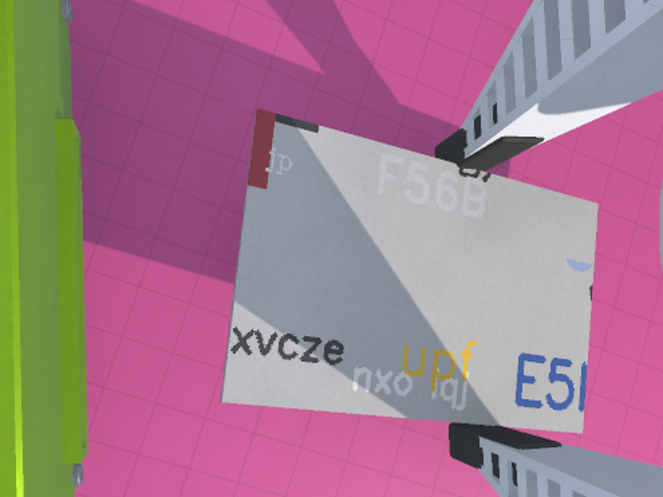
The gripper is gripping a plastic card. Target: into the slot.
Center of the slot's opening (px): [80, 291]
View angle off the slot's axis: 79°
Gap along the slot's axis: 28.4 mm
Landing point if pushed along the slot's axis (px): [75, 253]

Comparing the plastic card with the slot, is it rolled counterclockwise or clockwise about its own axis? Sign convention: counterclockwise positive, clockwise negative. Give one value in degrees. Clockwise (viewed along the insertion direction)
-1

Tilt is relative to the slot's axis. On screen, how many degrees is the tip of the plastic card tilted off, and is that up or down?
10°, up

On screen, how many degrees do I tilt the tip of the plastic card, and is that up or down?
10°, down

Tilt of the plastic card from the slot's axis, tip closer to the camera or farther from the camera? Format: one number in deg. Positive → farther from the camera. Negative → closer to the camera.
-6

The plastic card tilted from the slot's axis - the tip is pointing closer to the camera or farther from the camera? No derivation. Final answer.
Closer

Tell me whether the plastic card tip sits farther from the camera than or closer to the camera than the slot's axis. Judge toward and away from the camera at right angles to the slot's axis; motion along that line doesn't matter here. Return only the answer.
Closer

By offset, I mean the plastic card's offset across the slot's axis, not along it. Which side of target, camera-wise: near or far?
Near.
